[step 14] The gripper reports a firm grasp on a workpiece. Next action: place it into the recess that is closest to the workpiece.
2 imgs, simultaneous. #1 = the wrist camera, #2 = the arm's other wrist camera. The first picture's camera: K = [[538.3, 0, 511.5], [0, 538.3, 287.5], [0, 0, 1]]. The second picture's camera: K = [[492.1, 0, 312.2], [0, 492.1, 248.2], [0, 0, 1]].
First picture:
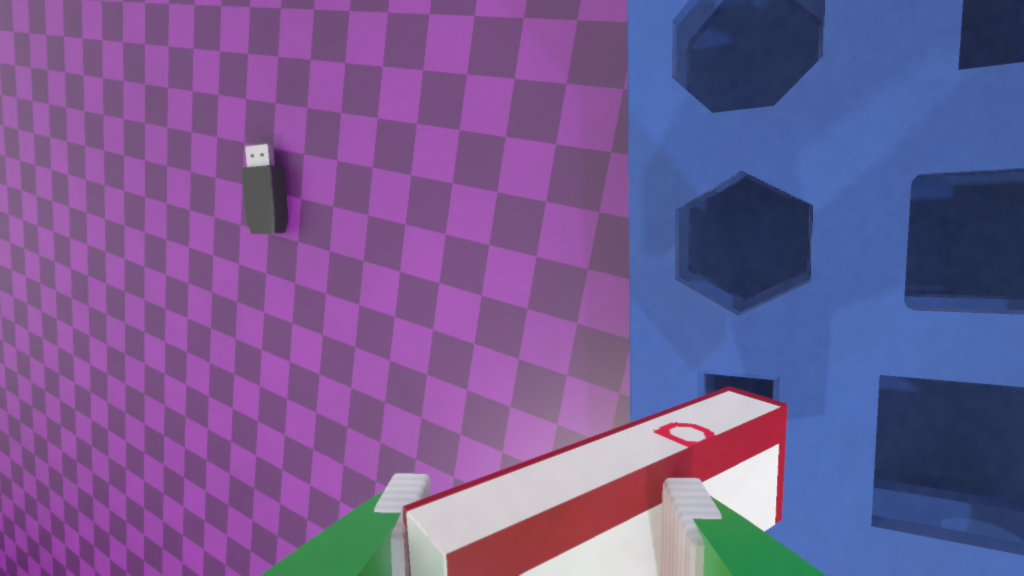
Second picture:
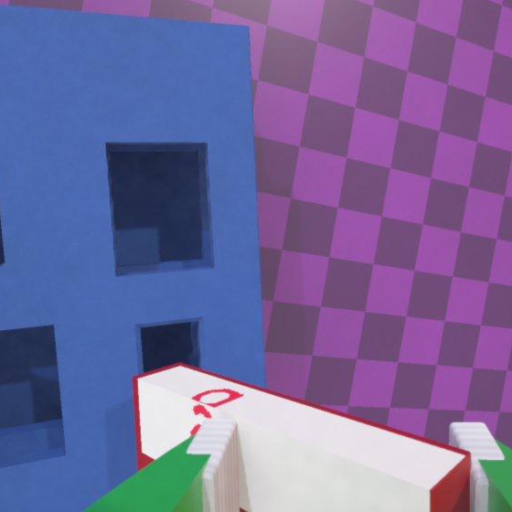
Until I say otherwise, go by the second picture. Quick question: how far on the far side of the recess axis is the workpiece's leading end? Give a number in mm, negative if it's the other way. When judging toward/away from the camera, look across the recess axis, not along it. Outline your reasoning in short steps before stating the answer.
The second picture: tip at (159, 419), recess at (173, 373)
The first picture: tip at (755, 450), recess at (736, 432)
Let g be the gap along the axis, d the offset away from the second picture's camera, and s the offset to the right in the second picture
s ≈ -5.2 mm
In the second picture it looks 8.7 mm out along the axis: 0.33 g + 0.94 d + 0.05 s = 8.7
In the first picture it looks 2.3 mm out along the axis: 0.38 g - 0.88 d + 0.27 s = 2.3
Solving: g = 17.6 mm, d = 3.4 mm
So: 3.4
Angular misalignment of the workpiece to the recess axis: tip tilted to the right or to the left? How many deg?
29° left
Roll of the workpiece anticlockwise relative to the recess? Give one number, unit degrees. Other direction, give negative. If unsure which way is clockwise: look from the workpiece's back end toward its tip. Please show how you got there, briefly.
Across its tip, its midline runs from (156, 369) to (162, 468)
Matched to the recess, that would run from (155, 369) to (163, 468)
So it's rolled about 1° clockwise
So: -1
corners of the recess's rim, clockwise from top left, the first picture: (703, 374), (773, 381), (770, 492), (702, 479)
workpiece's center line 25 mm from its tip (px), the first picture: (670, 493)
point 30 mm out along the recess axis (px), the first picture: (721, 494)
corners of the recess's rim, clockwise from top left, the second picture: (140, 328), (199, 321), (204, 415), (147, 426)
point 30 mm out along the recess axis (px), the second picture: (186, 421)
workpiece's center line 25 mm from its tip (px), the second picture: (231, 452)
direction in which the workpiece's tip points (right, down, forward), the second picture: [-0.76, -0.03, 0.65]
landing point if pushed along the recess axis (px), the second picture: (155, 391)
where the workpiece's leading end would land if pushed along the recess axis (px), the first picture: (759, 419)
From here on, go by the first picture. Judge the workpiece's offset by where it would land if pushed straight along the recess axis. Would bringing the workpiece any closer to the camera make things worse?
Yes
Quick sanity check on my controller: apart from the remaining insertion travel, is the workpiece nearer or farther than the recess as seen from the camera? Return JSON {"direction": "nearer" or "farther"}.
{"direction": "nearer"}
